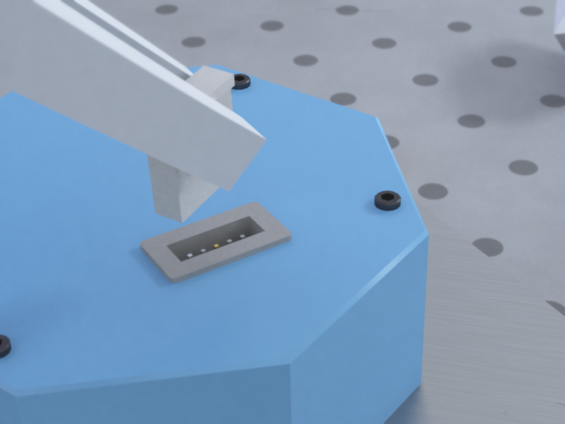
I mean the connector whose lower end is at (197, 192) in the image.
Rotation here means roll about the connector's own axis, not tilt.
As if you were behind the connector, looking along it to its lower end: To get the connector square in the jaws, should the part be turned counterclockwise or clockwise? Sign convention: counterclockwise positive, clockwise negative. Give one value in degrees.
-28
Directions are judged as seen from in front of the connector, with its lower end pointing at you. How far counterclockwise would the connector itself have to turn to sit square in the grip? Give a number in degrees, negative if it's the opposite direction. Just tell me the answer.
28
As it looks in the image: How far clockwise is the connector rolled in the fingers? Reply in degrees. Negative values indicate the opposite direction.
-28
